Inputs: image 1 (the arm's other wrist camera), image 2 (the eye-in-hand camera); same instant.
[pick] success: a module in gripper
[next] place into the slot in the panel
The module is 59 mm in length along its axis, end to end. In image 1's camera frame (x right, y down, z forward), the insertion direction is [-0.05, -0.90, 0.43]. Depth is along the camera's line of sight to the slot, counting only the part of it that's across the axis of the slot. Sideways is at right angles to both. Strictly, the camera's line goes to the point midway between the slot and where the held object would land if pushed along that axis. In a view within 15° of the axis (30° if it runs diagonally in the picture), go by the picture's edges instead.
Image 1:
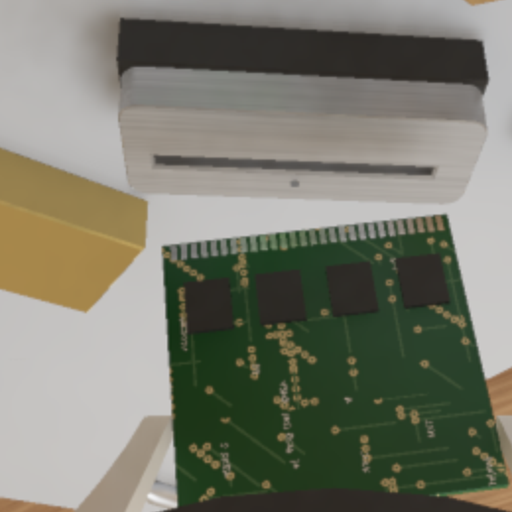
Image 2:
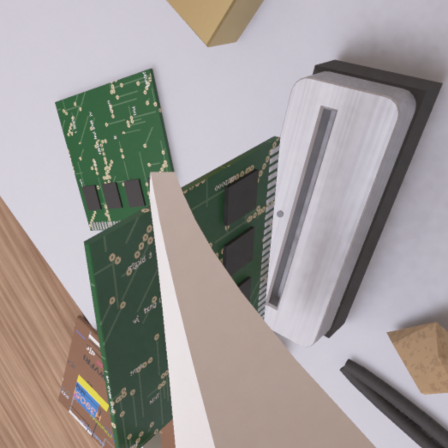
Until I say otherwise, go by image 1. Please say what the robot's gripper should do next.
Swing the module's back end 5° to the left, pivoting on its leading end. Twist it 7° clockwise, as seen from its back end. Shift the module 1.5 mm to the left and 1.9 mm further from the camera. Then push it straight in.
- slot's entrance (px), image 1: (296, 167)
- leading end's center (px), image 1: (305, 231)
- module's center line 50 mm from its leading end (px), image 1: (339, 461)
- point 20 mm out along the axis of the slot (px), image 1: (299, 245)
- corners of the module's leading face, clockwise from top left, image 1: (165, 244), (442, 213), (442, 218), (167, 249)
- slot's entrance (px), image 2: (296, 220)
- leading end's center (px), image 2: (268, 248)
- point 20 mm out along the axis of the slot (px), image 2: (257, 244)
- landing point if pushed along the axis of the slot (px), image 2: (301, 227)
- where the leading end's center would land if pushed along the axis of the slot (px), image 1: (303, 161)

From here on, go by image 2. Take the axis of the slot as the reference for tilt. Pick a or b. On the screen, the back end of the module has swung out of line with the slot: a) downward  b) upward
a
